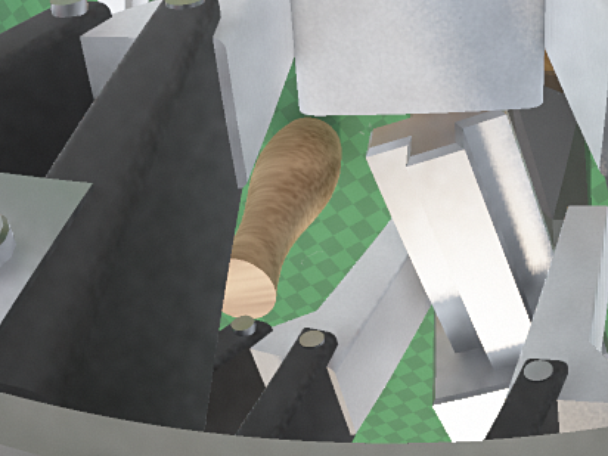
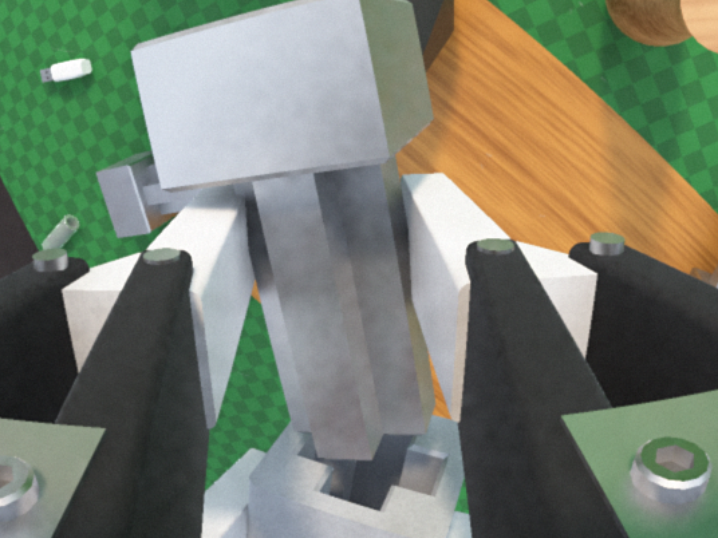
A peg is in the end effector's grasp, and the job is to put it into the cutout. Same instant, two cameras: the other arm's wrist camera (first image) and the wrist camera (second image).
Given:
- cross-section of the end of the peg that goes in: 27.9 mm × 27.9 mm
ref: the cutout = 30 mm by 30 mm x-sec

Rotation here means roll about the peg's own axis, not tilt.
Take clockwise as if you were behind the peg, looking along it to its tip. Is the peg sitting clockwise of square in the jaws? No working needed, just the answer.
Yes
